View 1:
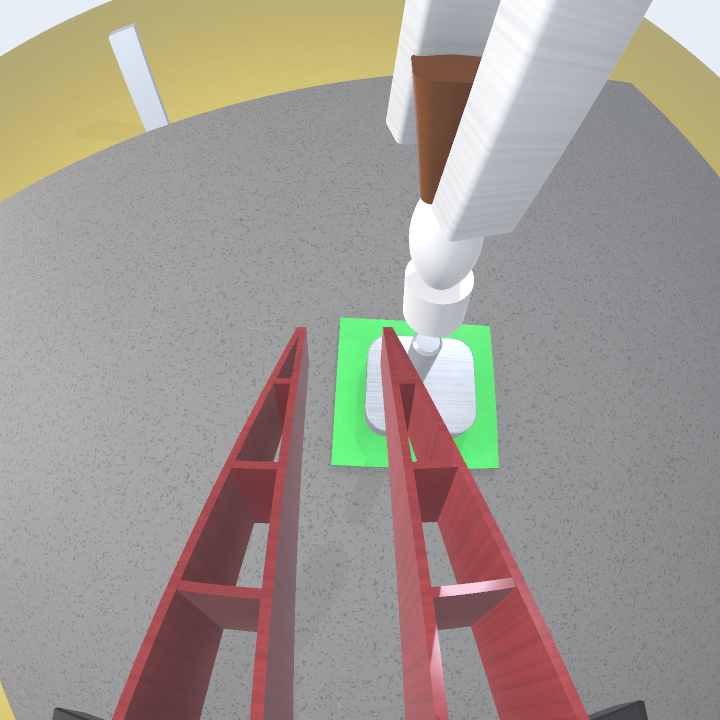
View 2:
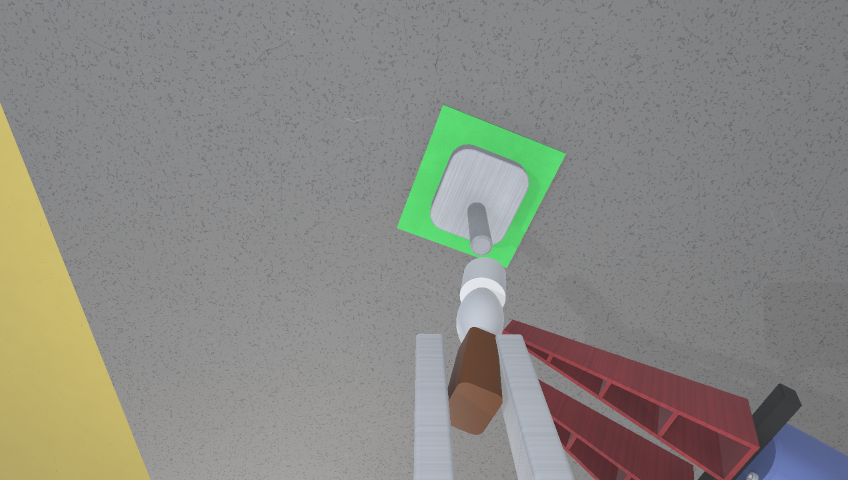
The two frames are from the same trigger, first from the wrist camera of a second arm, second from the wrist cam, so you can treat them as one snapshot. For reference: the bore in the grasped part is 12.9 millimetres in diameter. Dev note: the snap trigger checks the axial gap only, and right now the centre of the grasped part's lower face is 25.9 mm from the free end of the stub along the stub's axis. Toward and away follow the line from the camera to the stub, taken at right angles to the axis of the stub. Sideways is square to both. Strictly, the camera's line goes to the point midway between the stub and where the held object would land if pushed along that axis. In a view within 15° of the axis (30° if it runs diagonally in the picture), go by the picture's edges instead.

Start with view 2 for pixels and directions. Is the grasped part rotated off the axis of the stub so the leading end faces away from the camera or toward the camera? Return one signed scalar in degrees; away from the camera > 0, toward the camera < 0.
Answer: -1.4
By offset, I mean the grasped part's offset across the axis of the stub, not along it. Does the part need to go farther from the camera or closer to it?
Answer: Closer to the camera, by 3.0 mm.
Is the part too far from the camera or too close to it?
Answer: Too far from the camera, by 3.0 mm.
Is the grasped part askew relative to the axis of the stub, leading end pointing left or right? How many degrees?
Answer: Right, 7.3 degrees
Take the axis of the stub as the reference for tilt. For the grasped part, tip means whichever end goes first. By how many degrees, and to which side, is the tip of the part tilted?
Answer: 7.3° to the right
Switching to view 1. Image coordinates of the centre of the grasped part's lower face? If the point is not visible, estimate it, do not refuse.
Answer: (433, 311)
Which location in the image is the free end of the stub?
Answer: (428, 340)
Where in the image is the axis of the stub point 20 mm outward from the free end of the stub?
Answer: (438, 316)
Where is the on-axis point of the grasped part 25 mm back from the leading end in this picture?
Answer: (442, 260)
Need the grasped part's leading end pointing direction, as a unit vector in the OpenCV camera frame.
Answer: [0.06, 0.46, 0.89]
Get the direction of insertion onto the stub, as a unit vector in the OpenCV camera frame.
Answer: [-0.03, 0.37, 0.93]
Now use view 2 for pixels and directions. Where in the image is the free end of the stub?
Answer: (481, 246)
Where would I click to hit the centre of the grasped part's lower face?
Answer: (484, 275)
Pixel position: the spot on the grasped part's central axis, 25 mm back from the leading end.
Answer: (481, 305)
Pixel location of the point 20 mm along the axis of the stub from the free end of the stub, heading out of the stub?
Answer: (484, 264)
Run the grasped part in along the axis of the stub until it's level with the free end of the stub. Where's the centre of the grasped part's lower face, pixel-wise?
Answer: (481, 251)
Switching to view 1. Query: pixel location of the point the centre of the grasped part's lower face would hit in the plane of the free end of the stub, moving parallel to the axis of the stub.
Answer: (420, 343)
